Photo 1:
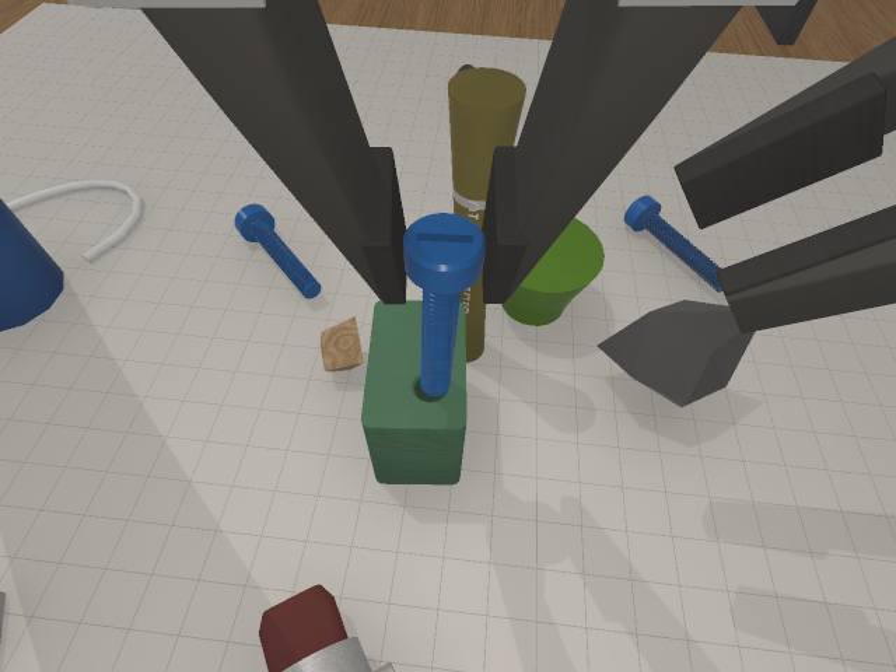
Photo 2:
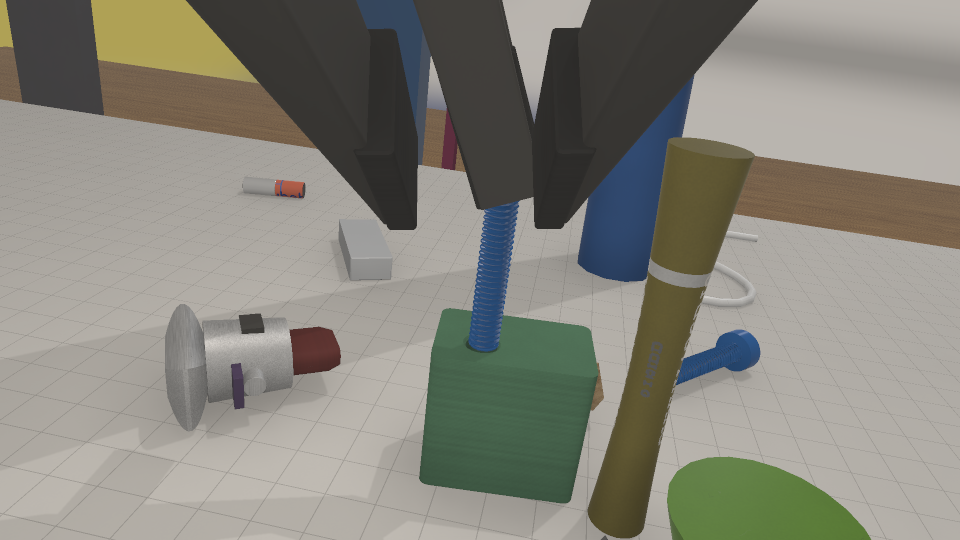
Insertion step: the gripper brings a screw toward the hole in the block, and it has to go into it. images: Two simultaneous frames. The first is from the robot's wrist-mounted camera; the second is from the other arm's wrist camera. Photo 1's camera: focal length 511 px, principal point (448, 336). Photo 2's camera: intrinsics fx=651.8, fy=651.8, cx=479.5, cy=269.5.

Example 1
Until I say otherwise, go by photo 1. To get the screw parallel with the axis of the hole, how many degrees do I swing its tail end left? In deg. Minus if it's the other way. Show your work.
Tip at (435, 384)
50 mm back along its center line: (440, 303)
If it were straight, that would be at (436, 303)
The difference has a component of 4.7 px right
At about 3.16 px/mm, that's 4.7 / 3.16 = 1.5 mm
Its tail end leans asin(1.5 / 50) = 2° that way, so its tip points left
Answer: 2
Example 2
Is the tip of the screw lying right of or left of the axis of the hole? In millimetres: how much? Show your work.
Tip at (435, 384), hole at (430, 386)
Gap along the axis ≈ 1.0 mm
Pushed straight in, it lands at (435, 385)
Its miss has a component of 5.2 px right
Scale that way ≈ 2.52 px/mm
Offset = 5.2 / 2.52 = 2.1 mm
Answer: right, 2.1 mm
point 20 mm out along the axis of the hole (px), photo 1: (430, 358)
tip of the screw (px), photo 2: (483, 343)
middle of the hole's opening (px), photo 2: (481, 343)
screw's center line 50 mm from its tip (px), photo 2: (499, 222)
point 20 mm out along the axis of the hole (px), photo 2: (488, 296)
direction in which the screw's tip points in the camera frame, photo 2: [-0.11, 0.90, 0.43]
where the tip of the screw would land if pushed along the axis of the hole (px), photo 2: (483, 346)
